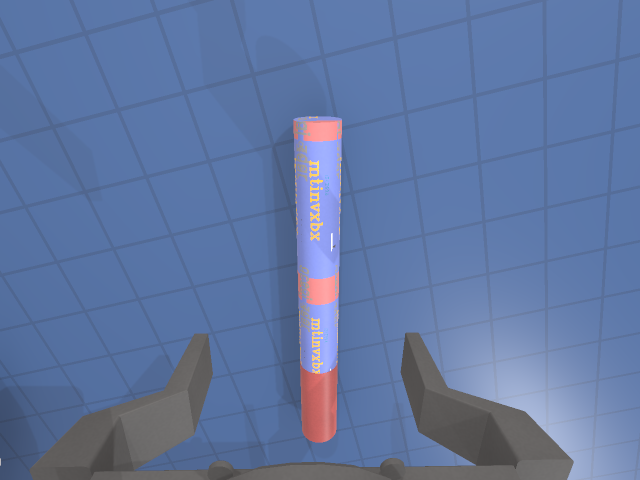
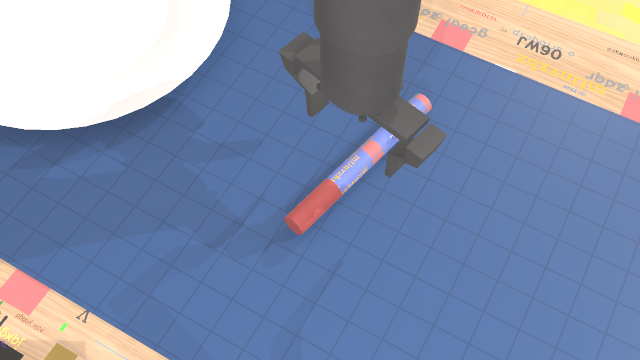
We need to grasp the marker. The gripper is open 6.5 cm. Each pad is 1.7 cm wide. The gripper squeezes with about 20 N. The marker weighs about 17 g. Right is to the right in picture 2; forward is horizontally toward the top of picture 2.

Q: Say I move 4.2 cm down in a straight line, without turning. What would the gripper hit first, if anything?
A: The table
